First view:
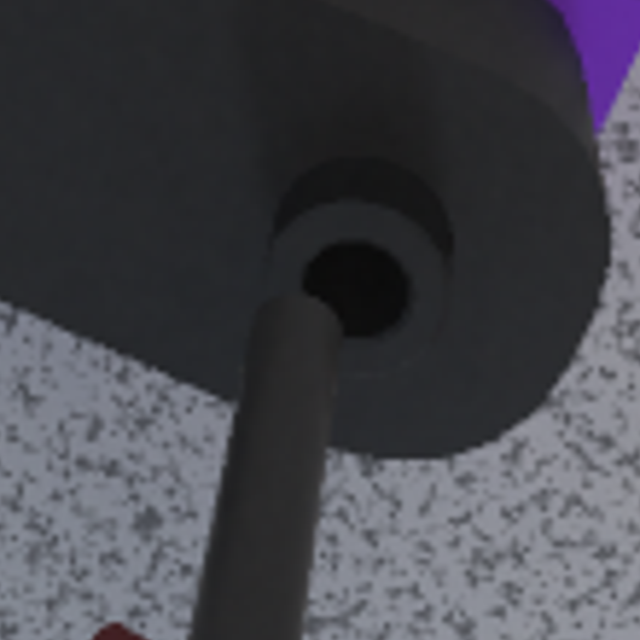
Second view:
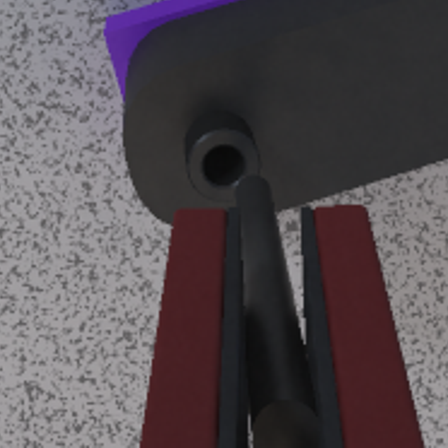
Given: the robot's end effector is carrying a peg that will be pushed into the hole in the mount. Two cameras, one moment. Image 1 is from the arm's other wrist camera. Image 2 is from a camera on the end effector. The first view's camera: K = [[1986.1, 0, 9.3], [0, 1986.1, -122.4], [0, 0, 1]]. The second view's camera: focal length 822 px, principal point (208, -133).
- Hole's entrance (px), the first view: (355, 292)
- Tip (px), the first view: (297, 332)
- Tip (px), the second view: (253, 193)
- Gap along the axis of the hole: 10.0 mm
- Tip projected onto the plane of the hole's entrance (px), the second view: (244, 164)
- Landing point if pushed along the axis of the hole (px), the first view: (310, 263)

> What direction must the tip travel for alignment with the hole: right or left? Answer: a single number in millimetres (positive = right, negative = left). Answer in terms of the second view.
-3.1

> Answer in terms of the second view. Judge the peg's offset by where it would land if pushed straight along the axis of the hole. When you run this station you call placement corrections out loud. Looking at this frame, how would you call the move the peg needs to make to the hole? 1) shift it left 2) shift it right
1

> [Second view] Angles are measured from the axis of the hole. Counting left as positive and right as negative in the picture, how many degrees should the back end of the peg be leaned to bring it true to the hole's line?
-2.9°

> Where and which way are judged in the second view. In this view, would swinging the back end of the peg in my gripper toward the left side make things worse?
Yes
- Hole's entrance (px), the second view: (224, 166)
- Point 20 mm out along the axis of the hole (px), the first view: (333, 448)
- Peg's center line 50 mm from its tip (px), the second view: (279, 383)
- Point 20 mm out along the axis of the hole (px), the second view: (239, 231)

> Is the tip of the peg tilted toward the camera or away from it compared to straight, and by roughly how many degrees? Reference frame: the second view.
Away from the camera, 9.4°

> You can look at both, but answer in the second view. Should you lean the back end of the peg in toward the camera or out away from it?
away
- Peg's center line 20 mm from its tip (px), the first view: (256, 574)
